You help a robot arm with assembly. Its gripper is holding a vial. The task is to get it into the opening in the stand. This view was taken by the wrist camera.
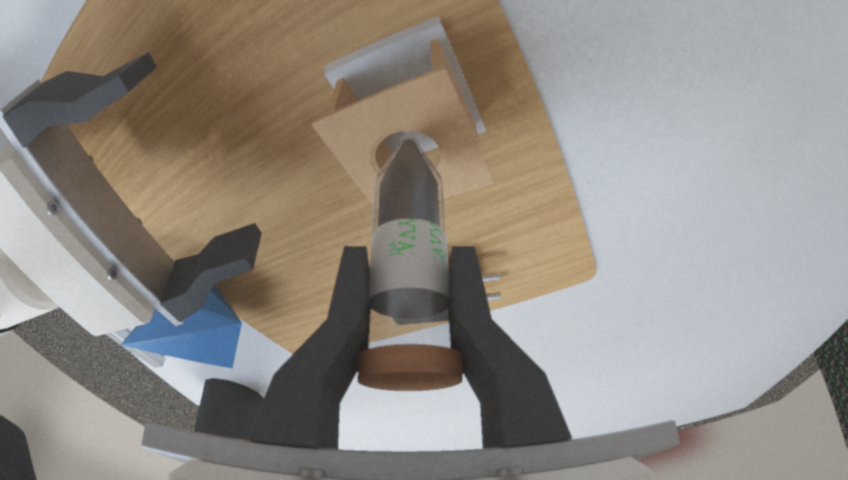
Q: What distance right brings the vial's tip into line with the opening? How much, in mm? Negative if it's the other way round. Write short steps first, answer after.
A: Tip at (409, 142), opening at (407, 158)
Gap along the axis ≈ 0.5 mm
Pushed straight in, it lands at (409, 141)
Its miss has a component of 1.1 px right
Scale that way ≈ 2.96 px/mm
Offset = 1.1 / 2.96 = 0.4 mm
So: -0.4
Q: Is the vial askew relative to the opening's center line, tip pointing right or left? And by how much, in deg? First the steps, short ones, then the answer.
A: Tip at (409, 142)
50 mm back along its center line: (409, 279)
If it were straight, that would be at (408, 267)
The difference has a component of 1.0 px right
At about 3.96 px/mm, that's 1.0 / 3.96 = 0.3 mm
Its rear end leans asin(0.3 / 50) = 0° that way
So: 0°
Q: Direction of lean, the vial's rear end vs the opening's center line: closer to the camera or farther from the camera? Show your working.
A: If it were straight, the vial would be seen about 37° from end-on
It's seen about 44° from end-on
Its rear end leans 44 - 37 = 7° farther from the camera, so its tip points closer to the camera
So: Farther
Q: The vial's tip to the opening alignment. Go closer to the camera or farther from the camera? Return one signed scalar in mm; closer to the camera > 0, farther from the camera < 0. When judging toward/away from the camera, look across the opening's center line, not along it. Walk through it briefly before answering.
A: Tip at (409, 142), opening at (407, 158)
Gap along the axis ≈ 0.5 mm
Pushed straight in, it lands at (409, 141)
Its miss has a component of 17.2 px closer to the camera
Scale that way ≈ 2.29 px/mm
Offset = 17.2 / 2.29 = 7.5 mm
So: -7.5
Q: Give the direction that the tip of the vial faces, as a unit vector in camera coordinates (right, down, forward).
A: [-0.02, -0.85, 0.52]
